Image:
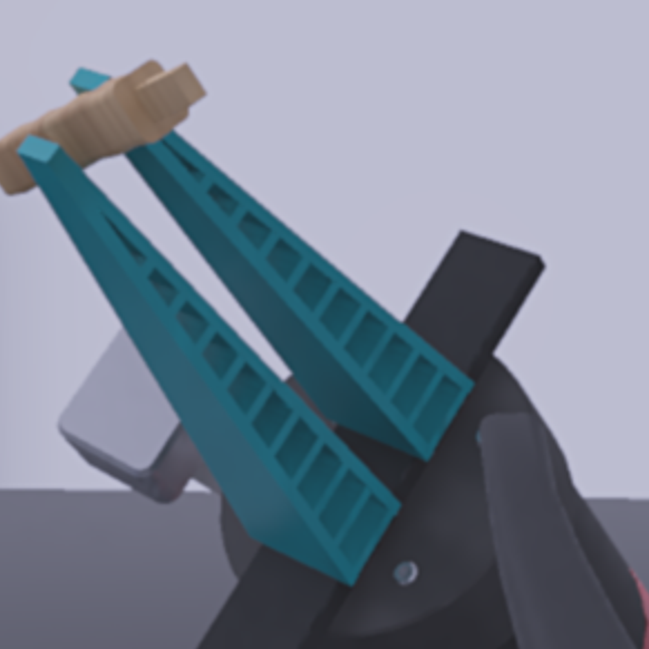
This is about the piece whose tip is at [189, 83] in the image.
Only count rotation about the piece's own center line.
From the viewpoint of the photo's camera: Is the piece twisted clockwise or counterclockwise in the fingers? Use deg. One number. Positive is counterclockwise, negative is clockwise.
-18
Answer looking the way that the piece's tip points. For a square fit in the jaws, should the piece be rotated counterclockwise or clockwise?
Clockwise
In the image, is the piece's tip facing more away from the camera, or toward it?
Toward
